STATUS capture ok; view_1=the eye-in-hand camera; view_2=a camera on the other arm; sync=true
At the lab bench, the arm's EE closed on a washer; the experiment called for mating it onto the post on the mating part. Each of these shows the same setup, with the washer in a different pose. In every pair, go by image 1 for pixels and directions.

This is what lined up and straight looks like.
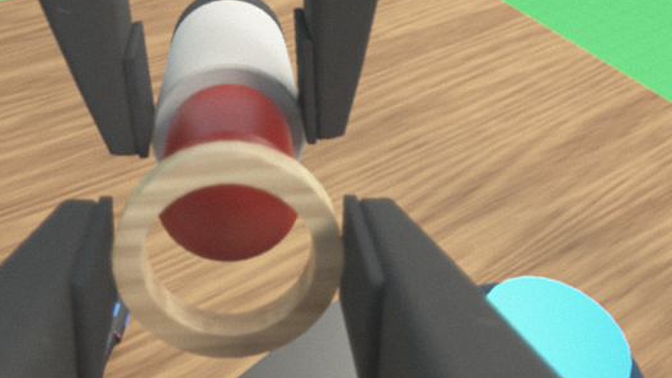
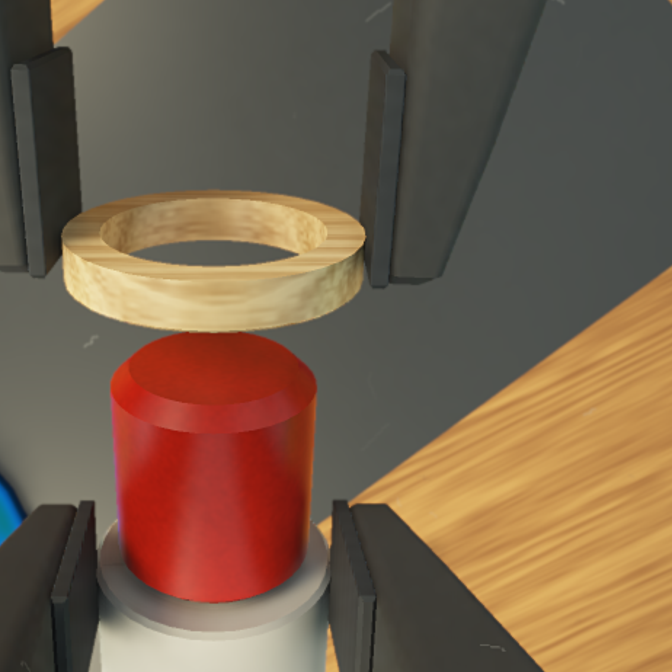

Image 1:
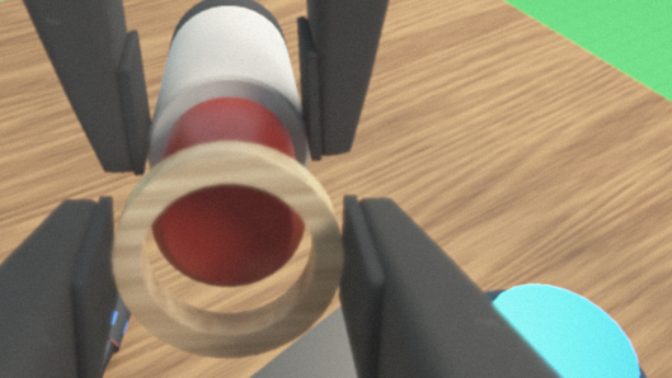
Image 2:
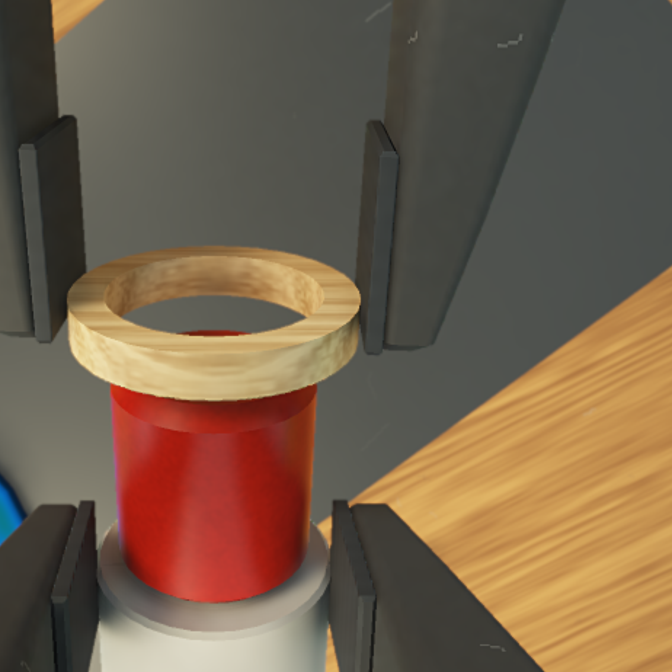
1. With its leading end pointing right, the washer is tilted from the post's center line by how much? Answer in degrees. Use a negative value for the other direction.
0

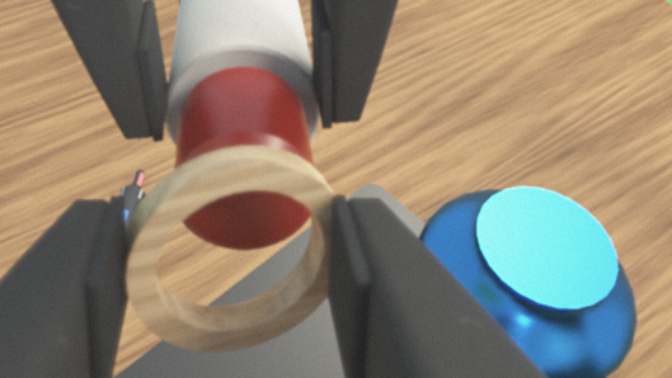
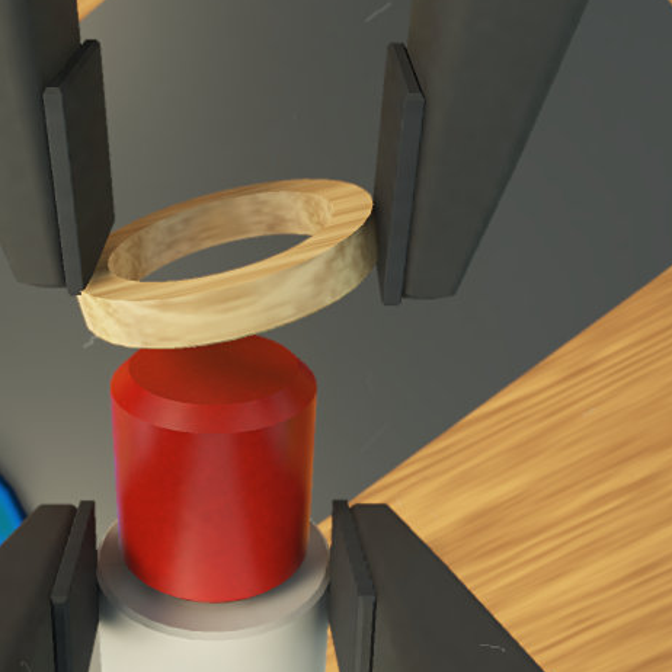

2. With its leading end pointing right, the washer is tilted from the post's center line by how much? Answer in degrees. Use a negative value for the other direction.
-14

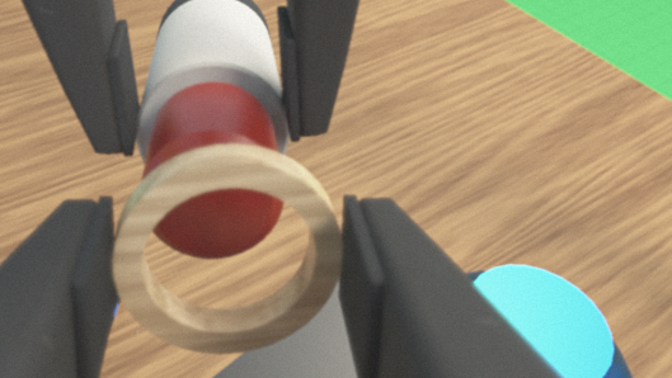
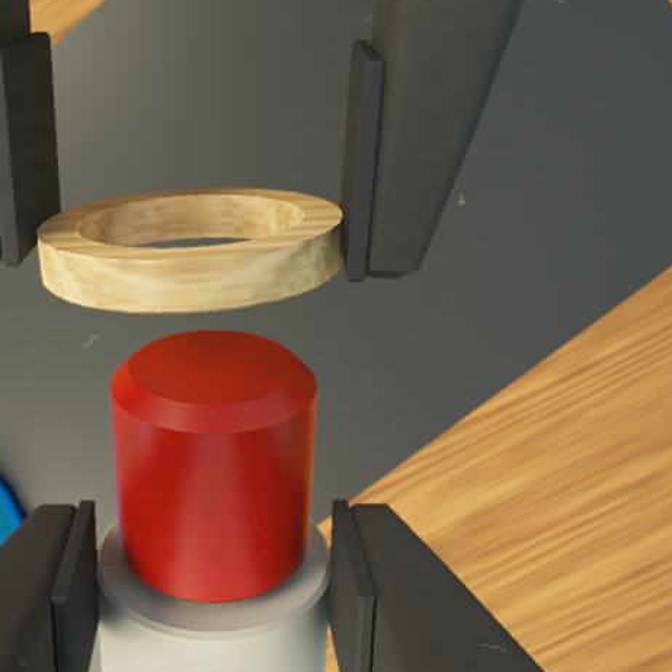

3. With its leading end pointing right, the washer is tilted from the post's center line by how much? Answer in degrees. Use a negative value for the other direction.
-3

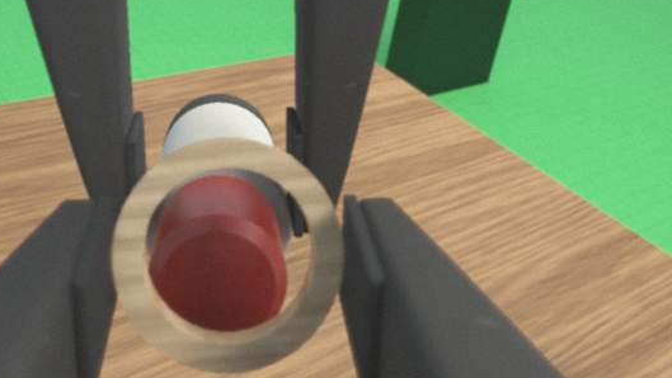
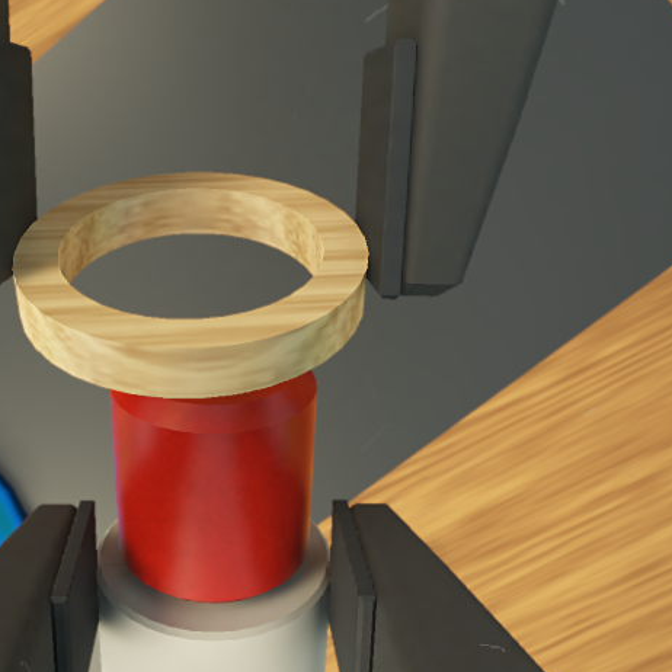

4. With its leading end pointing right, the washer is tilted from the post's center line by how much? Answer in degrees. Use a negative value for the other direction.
-1

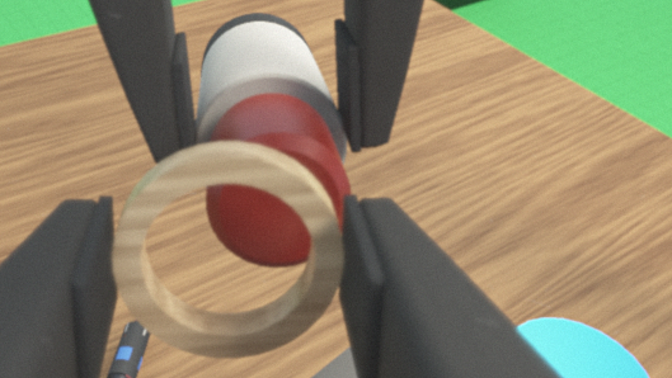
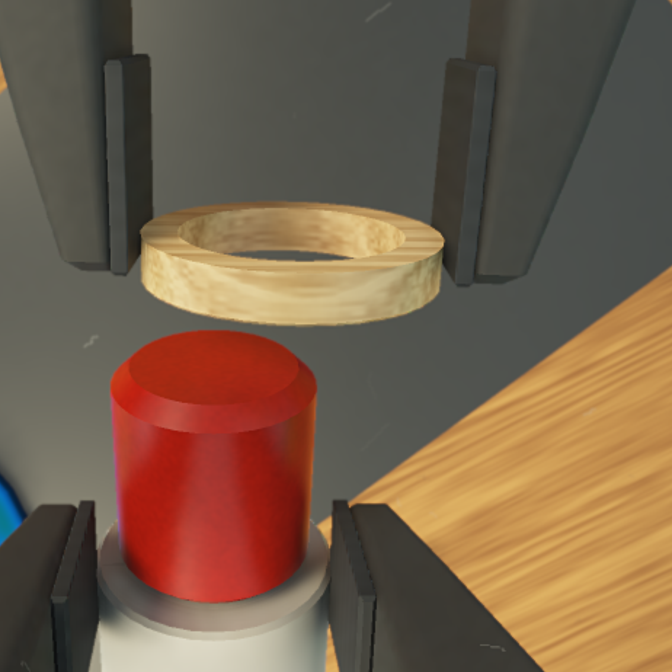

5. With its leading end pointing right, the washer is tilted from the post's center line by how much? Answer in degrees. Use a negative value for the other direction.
0
